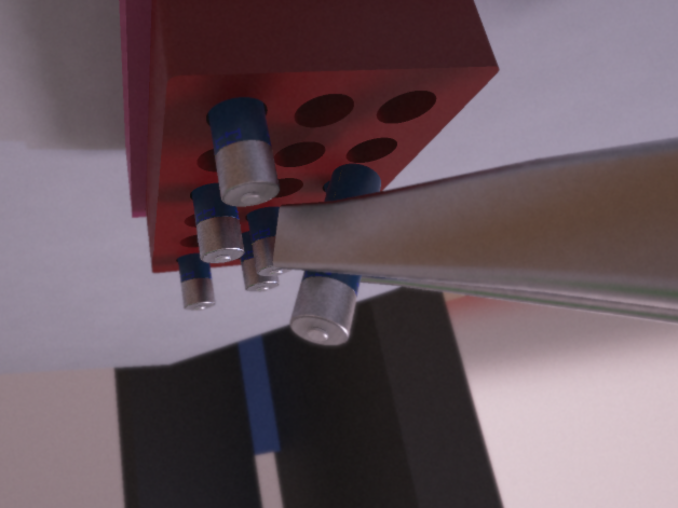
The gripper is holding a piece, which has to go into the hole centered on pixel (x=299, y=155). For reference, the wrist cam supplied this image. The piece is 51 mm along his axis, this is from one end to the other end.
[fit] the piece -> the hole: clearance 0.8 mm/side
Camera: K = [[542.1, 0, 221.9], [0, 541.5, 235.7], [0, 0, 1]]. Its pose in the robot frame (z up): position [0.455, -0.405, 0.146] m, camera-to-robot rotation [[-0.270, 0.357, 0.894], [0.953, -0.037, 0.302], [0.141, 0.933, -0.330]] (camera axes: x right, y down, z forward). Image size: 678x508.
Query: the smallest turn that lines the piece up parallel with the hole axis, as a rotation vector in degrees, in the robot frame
[-29, 7, 0]

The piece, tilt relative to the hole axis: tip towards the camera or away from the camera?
Away

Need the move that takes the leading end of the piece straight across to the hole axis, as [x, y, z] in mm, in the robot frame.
[7.9, -12.0, 0.0]

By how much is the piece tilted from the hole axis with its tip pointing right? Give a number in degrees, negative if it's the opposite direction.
21

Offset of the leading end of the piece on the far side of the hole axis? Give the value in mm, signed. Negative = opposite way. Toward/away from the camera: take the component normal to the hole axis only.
-0.5

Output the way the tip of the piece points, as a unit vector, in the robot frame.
[0.12, 0.49, -0.86]

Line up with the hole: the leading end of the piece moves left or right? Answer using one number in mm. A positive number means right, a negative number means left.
-14.4

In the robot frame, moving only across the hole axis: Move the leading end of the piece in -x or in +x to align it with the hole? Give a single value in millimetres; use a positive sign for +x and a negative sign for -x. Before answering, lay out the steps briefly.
Move right ≈ -14.4 mm, along [-0.52, 0.85, 0.00]
Move away from the camera ≈ 0.5 mm, along [0.85, 0.52, 0.00]
x: -14.4 × -0.52 + 0.5 × 0.85 = 7.9 mm
=> 7.9

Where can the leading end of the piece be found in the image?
[356, 180]

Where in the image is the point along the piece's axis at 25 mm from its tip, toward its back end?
[338, 248]

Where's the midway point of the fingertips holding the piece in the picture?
[317, 245]

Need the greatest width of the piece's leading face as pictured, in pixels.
50

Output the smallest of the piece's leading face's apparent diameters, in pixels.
33

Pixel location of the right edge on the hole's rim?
[325, 148]

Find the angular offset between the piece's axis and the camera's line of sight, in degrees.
48

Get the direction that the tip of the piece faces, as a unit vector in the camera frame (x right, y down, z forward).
[0.31, -0.78, 0.54]

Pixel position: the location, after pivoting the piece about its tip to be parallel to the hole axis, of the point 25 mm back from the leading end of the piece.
[376, 262]

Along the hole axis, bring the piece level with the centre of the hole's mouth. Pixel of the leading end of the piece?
[346, 142]
